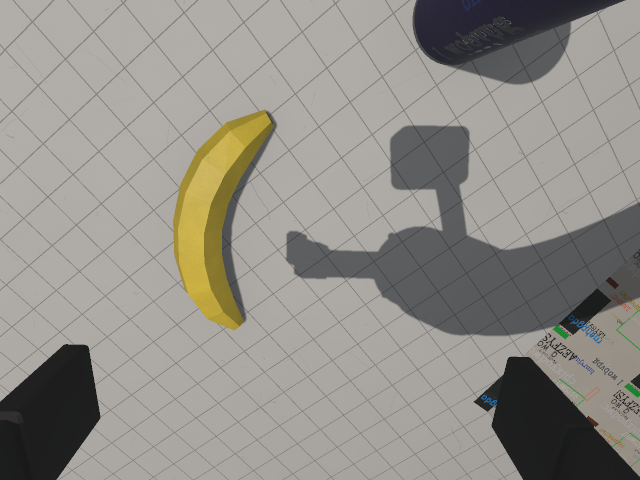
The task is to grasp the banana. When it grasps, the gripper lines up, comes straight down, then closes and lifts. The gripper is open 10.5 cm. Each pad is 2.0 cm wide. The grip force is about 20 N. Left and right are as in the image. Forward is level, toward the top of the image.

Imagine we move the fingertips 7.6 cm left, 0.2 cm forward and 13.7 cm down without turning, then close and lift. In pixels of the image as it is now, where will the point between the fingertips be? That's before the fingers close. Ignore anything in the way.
(183, 232)

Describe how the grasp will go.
The fingers miss it, and close on air.
